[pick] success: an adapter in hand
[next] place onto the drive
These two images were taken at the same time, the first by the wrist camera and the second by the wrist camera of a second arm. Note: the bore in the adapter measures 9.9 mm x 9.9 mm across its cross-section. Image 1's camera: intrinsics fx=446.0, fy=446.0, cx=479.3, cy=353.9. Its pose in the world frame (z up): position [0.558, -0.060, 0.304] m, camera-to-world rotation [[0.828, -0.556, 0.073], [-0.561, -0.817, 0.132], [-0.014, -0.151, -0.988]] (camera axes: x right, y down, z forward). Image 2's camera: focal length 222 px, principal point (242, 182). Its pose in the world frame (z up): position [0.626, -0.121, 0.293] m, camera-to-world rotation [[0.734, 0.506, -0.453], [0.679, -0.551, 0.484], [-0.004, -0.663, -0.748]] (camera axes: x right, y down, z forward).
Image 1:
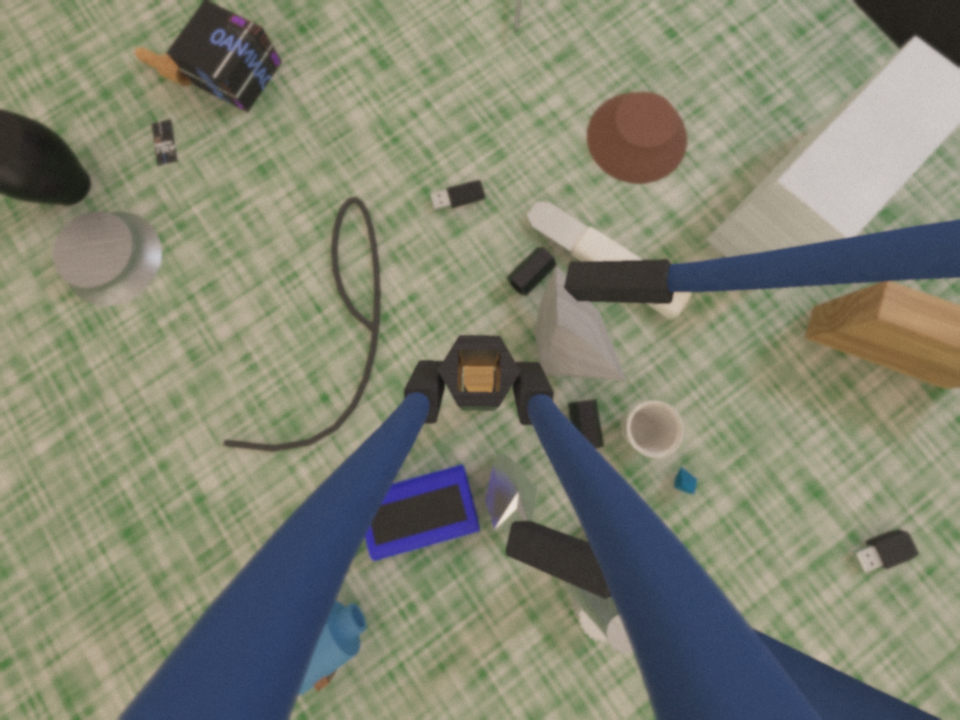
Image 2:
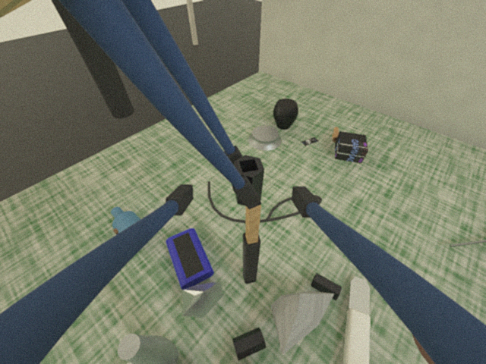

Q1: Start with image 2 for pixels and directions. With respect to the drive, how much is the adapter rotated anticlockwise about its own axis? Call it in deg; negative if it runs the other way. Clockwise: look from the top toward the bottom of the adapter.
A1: -1
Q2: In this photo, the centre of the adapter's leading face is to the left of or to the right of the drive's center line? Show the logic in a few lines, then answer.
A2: Bottom at (247, 196), drive at (253, 203)
Gap along the axis ≈ 9.6 mm
Pushed straight on, it lands at (247, 204)
Its miss has a component of 5.9 px to the left
Scale that way ≈ 1.36 px/mm
Offset = 5.9 / 1.36 = 4.3 mm
So: left
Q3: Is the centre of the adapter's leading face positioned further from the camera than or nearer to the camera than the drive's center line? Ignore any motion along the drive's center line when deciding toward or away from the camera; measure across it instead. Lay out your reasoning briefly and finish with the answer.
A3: Bottom at (247, 196), drive at (253, 203)
Gap along the axis ≈ 9.6 mm
Pushed straight on, it lands at (247, 204)
Its miss has a component of 1.6 px nearer to the camera
Scale that way ≈ 1.1 px/mm
Offset = 1.6 / 1.1 = 1.5 mm
So: nearer
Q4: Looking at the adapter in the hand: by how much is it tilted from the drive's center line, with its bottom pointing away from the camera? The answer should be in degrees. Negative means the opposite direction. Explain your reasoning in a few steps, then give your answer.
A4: If it were straight, the adapter would be seen about 38° from end-on
It's seen about 37° from end-on
Its top leans 38 - 37 = 1° nearer to the camera, so its bottom points further from the camera
So: 1
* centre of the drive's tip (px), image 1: (478, 371)
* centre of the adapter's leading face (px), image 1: (478, 382)
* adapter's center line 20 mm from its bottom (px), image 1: (479, 375)
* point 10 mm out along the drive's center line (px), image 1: (478, 367)
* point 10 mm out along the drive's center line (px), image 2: (253, 194)
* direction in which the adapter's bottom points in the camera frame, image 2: [0.00, 0.65, 0.76]
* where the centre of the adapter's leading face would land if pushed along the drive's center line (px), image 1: (479, 385)
